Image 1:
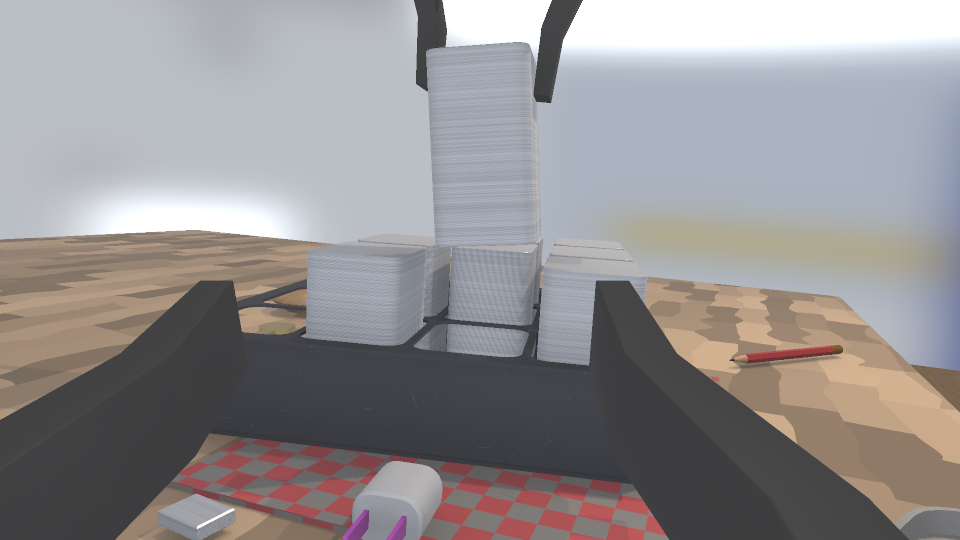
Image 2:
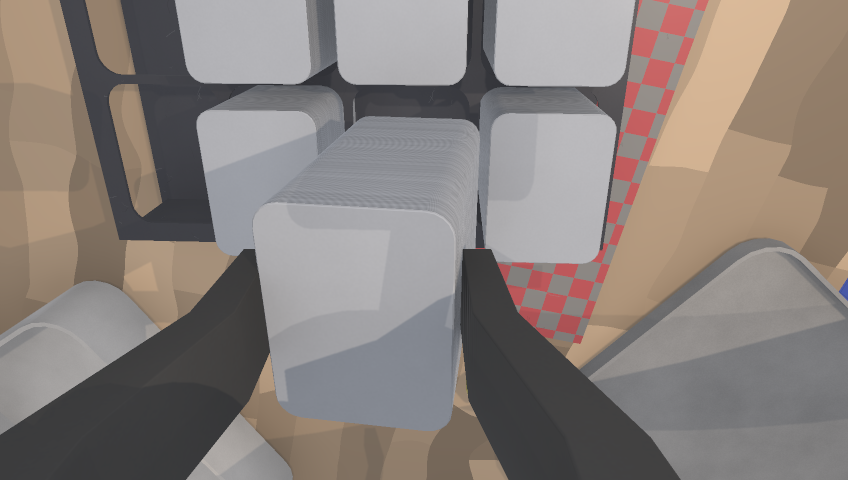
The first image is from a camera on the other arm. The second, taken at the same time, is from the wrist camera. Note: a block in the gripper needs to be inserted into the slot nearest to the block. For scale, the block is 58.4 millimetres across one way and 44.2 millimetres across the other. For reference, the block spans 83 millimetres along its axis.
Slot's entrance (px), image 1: (475, 337)
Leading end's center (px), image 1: (491, 240)
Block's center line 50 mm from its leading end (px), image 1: (487, 132)
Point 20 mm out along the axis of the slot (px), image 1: (477, 296)
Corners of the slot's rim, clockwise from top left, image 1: (407, 348), (438, 319), (531, 328), (520, 358)
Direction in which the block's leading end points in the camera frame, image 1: [0.04, 0.99, 0.12]
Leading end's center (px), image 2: (416, 198)
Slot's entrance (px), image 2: (411, 161)
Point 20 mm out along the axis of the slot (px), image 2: (407, 174)
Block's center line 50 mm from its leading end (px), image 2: (387, 260)
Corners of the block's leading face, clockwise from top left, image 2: (352, 115), (480, 119), (474, 273), (360, 265)
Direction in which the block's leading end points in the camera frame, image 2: [0.15, -0.42, 0.90]
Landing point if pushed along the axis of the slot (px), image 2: (423, 161)
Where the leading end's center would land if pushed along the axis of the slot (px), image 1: (485, 338)

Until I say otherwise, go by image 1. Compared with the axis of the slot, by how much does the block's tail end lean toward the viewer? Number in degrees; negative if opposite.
-0.2

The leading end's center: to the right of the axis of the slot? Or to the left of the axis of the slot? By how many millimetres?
Right, 5.2 mm

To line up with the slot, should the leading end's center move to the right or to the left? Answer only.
Left

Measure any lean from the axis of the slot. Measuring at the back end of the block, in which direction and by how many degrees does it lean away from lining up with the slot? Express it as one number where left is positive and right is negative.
+5.6°

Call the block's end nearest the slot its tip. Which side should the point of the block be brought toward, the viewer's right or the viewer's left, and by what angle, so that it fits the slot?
The viewer's left, 5.6°

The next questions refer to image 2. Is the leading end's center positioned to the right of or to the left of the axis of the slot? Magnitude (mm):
Right, 5.1 mm

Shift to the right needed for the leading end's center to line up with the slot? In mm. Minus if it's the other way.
-5.1
